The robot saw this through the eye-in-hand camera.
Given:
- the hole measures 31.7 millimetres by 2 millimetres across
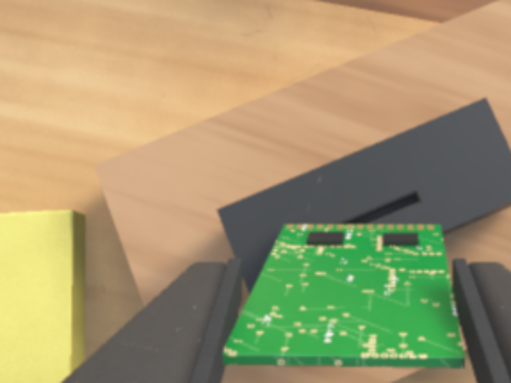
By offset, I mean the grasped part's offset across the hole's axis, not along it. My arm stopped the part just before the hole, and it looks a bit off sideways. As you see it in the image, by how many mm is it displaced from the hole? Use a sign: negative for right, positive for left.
-3 mm

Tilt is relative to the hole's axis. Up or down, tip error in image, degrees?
Up 20°

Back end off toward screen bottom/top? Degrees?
Toward screen bottom, 20°

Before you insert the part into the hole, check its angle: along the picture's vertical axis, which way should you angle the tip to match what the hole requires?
Down

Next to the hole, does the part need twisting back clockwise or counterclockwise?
counterclockwise

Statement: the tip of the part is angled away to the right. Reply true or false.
true

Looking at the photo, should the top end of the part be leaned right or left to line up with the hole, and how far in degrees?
Right, 4°

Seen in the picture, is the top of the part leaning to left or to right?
left
